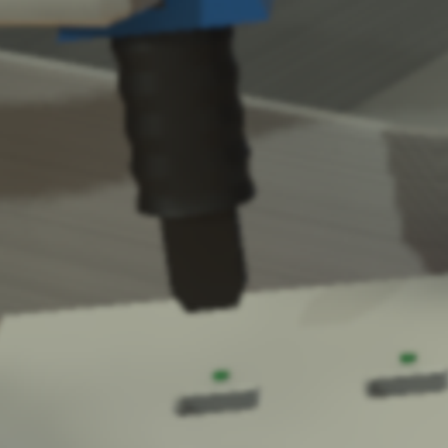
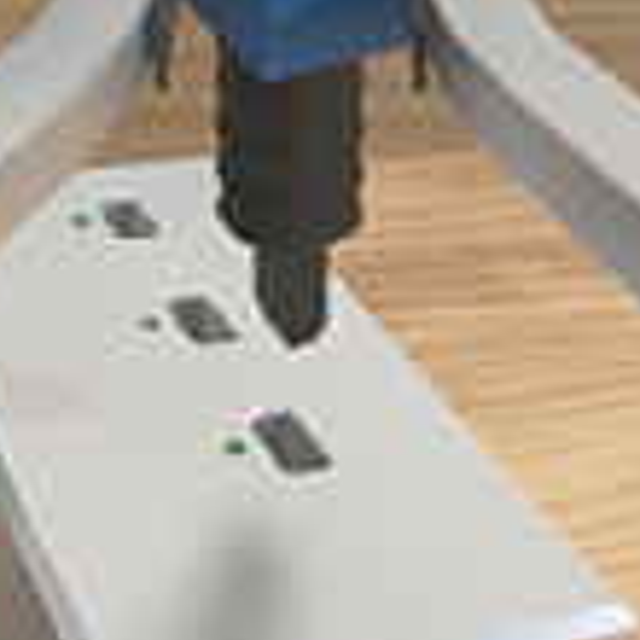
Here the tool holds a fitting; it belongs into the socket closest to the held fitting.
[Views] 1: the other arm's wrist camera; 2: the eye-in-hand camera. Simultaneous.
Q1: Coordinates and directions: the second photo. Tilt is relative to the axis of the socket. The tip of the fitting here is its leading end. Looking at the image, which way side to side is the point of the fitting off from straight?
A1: Right

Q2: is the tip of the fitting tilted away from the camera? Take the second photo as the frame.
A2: yes

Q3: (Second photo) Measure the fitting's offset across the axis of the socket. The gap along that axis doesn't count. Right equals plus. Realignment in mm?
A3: 1 mm

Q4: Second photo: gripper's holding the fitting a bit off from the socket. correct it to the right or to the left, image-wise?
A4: to the right
